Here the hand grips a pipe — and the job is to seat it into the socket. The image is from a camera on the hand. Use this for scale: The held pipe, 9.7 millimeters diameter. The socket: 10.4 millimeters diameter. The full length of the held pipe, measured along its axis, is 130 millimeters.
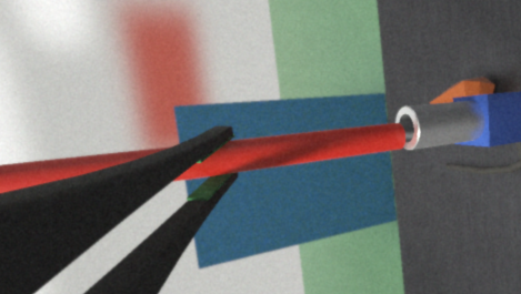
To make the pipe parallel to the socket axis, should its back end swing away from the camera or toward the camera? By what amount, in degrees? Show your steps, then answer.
If it were straight, the pipe would be seen about 60° from end-on
It's seen about 60° from end-on
Its back end leans 60 - 60 = 0°
So: 0°

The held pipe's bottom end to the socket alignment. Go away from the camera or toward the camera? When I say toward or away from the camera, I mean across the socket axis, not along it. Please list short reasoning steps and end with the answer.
Tip at (398, 135), socket at (406, 128)
Gap along the axis ≈ 1.2 mm
Pushed straight in, it lands at (401, 135)
Its miss has a component of 5.7 px away from the camera
Scale that way ≈ 1.43 px/mm
Offset = 5.7 / 1.43 = 4.0 mm
So: Toward

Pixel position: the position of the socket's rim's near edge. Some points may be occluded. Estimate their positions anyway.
(414, 127)

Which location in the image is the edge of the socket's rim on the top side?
(404, 113)

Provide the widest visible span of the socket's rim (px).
29

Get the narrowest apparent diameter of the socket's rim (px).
15

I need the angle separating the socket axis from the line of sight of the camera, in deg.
58

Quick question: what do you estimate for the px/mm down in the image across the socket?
2.8

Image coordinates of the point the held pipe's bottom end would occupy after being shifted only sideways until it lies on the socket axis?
(403, 128)
